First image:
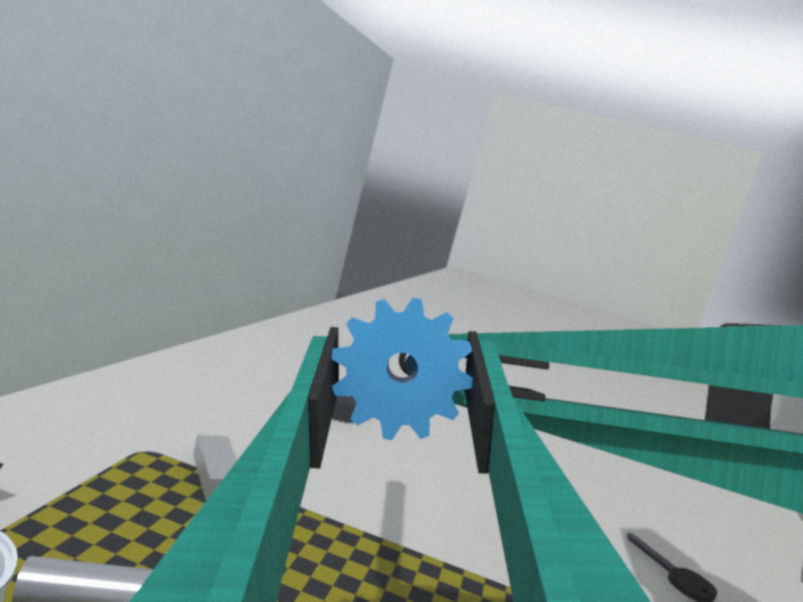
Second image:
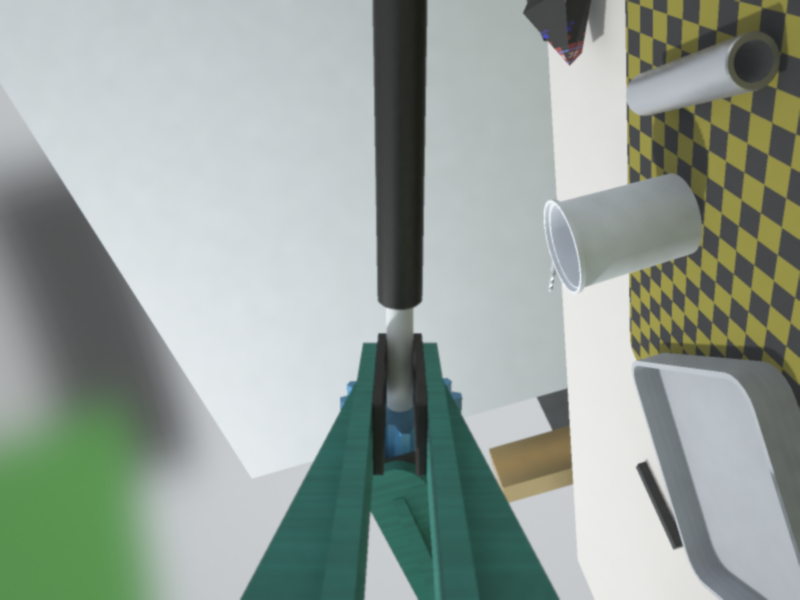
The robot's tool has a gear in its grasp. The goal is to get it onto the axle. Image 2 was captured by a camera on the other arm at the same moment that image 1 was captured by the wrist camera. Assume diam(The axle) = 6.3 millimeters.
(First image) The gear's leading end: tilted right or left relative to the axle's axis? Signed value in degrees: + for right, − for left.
0

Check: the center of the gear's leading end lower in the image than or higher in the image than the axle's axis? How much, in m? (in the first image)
0.0002 m higher
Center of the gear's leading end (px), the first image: (402, 363)
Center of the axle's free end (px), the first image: (417, 364)
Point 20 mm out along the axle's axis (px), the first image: (418, 368)
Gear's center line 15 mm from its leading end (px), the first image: (402, 366)
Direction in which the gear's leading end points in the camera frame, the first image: [0.00, 0.05, 1.00]
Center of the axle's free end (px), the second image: (400, 404)
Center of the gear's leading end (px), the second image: (401, 397)
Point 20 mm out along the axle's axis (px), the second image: (400, 468)
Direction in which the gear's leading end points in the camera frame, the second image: [0.00, -0.91, -0.41]
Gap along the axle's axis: 0.0003 m
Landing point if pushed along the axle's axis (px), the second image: (401, 396)
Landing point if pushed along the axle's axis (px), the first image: (402, 363)

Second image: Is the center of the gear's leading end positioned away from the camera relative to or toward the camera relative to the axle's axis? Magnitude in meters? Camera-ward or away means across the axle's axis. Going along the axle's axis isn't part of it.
0.0037 m away

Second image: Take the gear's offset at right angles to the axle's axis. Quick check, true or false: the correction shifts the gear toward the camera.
True
